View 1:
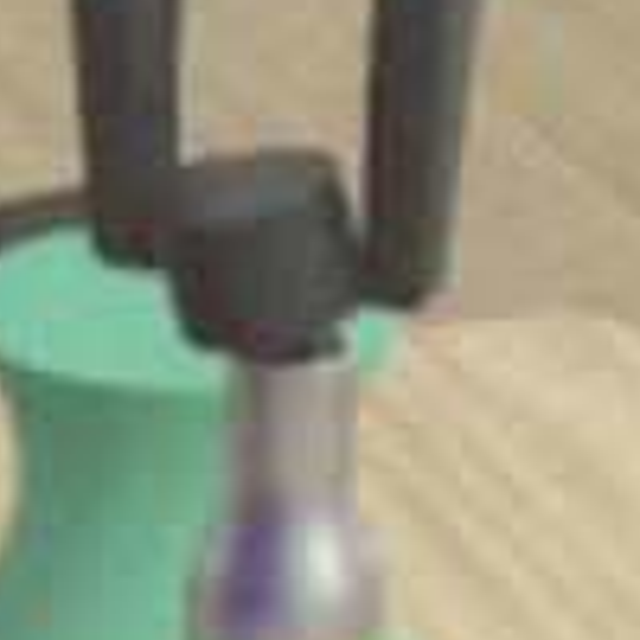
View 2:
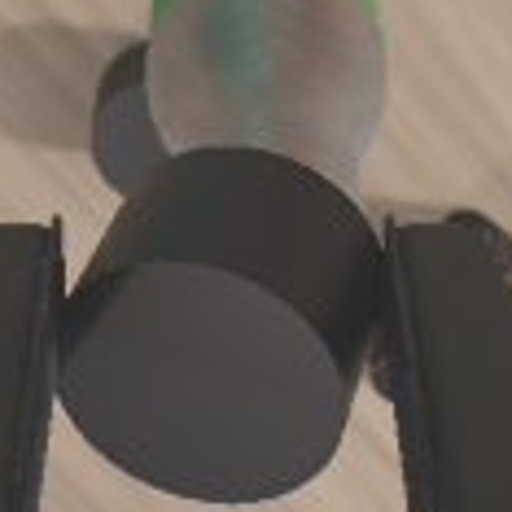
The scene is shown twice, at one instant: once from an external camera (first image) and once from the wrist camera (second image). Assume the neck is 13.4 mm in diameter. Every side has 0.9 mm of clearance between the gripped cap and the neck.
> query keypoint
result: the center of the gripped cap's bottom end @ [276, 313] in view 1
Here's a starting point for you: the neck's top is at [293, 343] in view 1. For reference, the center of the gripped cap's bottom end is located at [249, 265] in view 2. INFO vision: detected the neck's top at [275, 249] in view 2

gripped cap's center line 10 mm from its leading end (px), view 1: [251, 223]
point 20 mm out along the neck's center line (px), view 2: [283, 413]
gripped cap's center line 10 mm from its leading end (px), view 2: [211, 351]
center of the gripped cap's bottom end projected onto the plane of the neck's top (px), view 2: [249, 245]
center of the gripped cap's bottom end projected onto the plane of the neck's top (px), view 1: [276, 339]

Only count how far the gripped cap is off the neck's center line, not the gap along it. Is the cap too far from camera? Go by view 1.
Yes

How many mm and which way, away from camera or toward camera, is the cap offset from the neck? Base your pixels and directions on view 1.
1 mm away from the camera.

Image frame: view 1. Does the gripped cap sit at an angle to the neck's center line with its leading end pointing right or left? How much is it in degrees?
16 deg right

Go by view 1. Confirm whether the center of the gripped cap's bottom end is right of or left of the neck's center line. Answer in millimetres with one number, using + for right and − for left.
-2

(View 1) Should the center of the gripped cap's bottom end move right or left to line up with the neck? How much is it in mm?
2 mm right
